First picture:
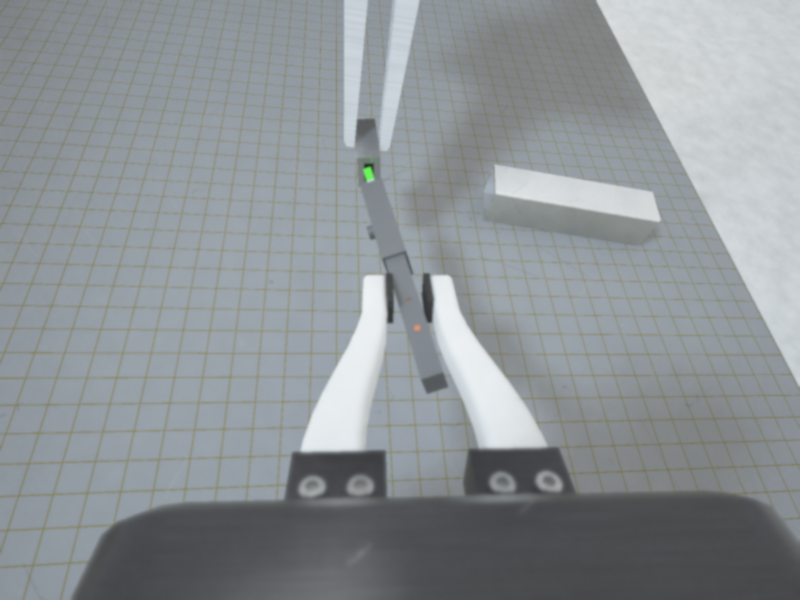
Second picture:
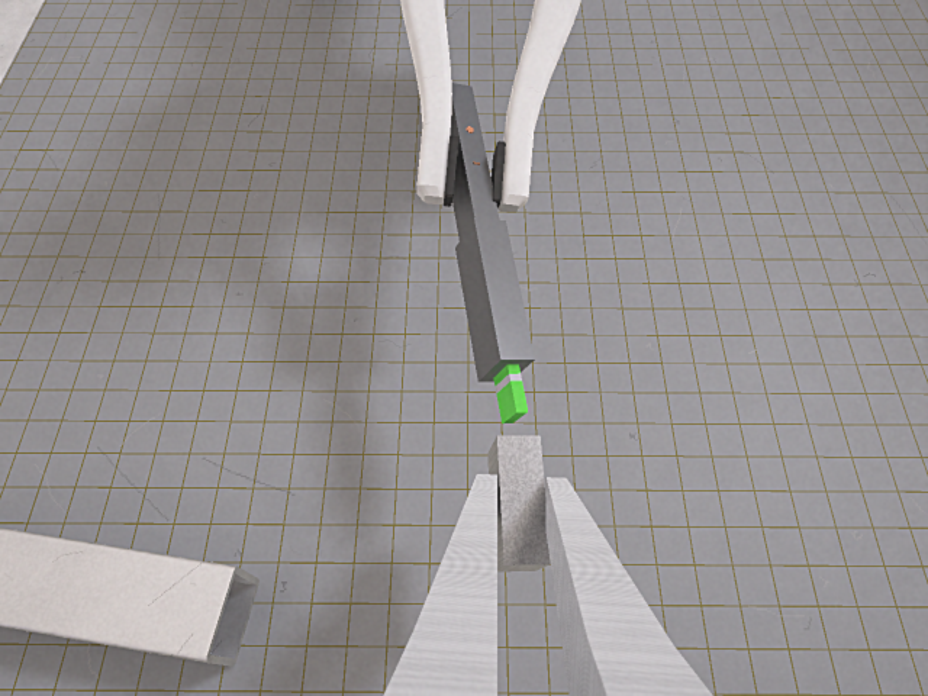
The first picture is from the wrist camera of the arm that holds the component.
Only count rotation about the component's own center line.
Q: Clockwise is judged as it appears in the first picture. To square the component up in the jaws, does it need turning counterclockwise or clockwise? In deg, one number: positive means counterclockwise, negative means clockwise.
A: -15
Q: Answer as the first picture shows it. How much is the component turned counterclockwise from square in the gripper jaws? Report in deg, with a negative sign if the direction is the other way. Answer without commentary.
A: 15
